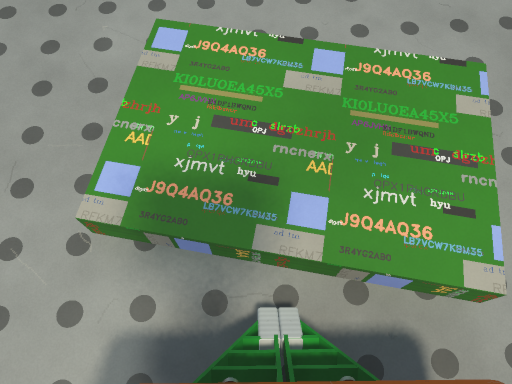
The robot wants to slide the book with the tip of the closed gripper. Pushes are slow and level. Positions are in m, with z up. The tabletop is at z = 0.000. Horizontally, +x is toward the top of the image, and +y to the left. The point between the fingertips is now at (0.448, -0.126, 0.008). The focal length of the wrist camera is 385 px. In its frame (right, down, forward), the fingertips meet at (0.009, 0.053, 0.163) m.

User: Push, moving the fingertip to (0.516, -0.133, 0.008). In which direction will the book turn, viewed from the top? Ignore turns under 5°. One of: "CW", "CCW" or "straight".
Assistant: straight

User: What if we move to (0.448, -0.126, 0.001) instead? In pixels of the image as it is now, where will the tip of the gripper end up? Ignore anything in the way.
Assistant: (276, 317)
